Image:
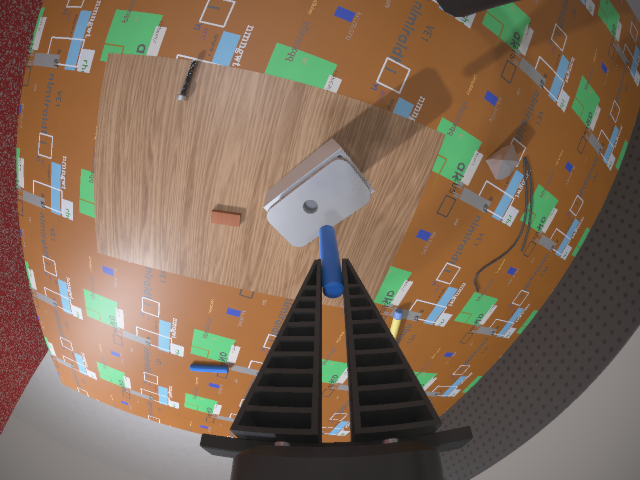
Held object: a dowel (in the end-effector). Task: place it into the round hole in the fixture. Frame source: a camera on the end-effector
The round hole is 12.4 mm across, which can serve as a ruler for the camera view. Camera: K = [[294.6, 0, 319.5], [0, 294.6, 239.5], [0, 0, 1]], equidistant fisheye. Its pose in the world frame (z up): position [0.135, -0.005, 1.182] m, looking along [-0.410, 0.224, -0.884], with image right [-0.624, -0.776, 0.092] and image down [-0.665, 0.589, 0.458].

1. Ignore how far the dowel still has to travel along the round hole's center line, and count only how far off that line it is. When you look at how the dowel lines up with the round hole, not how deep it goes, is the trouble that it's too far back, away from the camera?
No
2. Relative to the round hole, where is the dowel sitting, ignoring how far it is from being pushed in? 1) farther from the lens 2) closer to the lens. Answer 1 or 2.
2
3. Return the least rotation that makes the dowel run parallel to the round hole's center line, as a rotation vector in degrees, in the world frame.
[-3, 1, 0]
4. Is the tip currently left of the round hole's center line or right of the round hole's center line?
right
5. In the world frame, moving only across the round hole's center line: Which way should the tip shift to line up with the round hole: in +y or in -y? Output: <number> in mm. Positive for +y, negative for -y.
11.4
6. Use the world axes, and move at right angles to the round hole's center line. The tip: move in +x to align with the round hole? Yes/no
yes
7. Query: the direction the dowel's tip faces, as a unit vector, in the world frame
[0.03, -0.09, -1.00]
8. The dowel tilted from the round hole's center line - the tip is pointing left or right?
left
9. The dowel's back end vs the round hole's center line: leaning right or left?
right
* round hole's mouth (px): (310, 207)
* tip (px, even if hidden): (326, 231)
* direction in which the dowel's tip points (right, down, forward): [-0.04, -0.53, 0.85]
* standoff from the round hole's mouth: 43.6 mm
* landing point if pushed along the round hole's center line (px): (326, 205)
